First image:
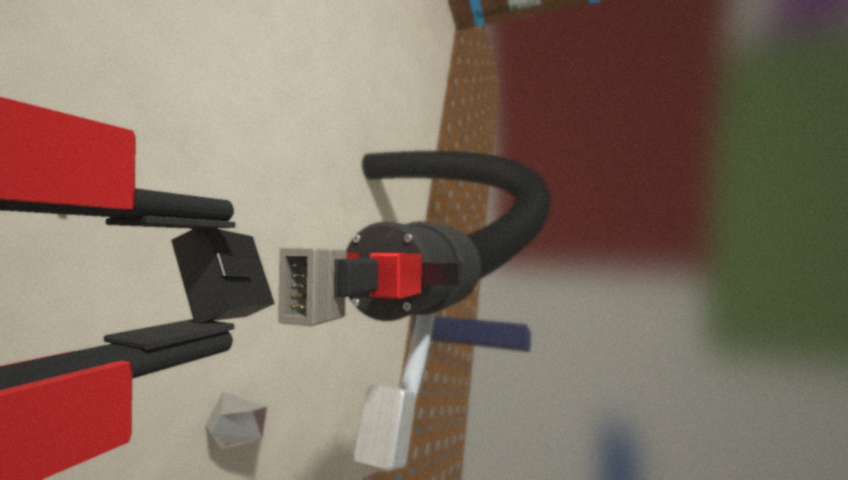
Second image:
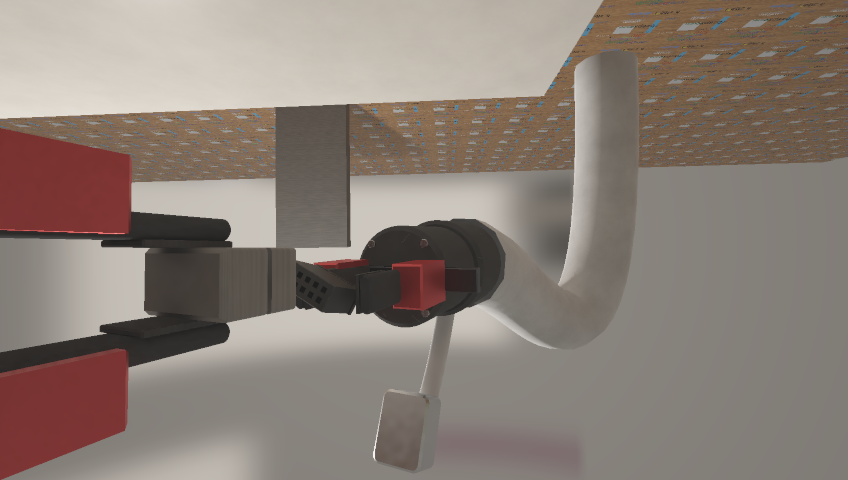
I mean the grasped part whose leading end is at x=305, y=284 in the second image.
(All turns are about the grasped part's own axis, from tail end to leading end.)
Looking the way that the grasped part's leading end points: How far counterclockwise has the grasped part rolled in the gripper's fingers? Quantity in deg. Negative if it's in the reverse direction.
+24
